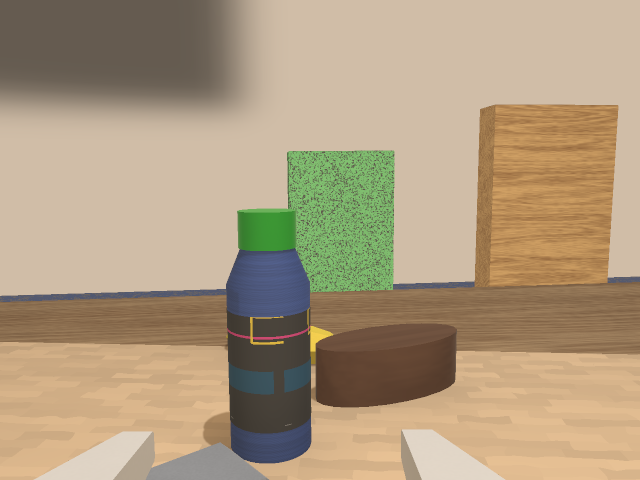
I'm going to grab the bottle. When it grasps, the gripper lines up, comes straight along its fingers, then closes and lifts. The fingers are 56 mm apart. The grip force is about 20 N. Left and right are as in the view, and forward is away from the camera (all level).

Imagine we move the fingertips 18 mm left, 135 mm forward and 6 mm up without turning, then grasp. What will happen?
It's held firmly, and lifts cleanly.

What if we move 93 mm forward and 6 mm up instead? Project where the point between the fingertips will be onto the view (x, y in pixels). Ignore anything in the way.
(295, 311)

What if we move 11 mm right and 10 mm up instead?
(325, 402)

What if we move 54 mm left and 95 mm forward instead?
(162, 325)
